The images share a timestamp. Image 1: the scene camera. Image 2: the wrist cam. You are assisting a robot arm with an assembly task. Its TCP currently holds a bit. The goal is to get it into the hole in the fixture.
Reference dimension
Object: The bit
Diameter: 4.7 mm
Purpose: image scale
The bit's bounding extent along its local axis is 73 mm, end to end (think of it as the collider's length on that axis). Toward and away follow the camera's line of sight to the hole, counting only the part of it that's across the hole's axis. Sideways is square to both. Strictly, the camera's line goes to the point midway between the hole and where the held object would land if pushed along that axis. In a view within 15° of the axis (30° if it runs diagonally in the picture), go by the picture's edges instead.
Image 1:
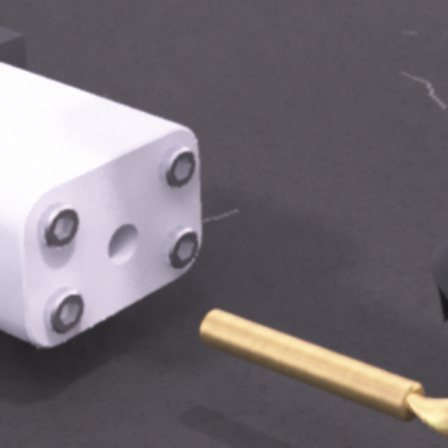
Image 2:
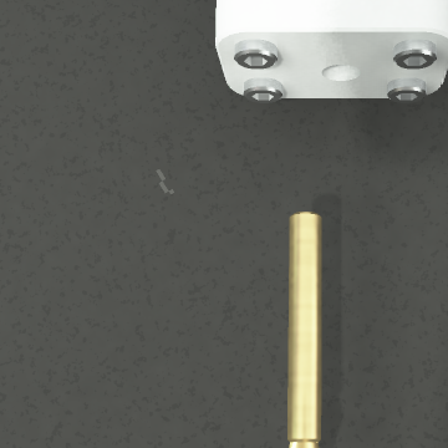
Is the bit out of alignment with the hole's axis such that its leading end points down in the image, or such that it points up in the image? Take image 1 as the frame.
Down
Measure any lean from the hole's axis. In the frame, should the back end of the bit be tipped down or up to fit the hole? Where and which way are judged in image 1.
down
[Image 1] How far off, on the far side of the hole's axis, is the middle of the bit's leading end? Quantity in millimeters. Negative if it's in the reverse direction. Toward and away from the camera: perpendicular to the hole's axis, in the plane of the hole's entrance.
-2.2
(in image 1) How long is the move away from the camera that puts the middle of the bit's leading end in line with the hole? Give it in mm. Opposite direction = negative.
+2.2
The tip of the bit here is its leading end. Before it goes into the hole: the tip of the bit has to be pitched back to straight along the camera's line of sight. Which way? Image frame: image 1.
Toward the lens
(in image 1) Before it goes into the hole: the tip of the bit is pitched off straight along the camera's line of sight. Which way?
Away from the lens
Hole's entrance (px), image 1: [123, 243]
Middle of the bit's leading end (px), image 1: [210, 326]
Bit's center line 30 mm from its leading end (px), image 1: [397, 396]
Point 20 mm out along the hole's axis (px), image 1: [234, 288]
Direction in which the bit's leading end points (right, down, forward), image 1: [-0.82, -0.18, 0.53]
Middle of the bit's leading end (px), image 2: [305, 215]
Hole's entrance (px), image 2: [341, 72]
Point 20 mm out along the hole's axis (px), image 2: [341, 206]
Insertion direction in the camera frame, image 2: [0.00, -0.99, 0.15]
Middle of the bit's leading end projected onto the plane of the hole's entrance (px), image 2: [306, 81]
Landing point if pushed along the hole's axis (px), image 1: [96, 278]
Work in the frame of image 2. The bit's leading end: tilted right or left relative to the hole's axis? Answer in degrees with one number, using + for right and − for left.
+0.1
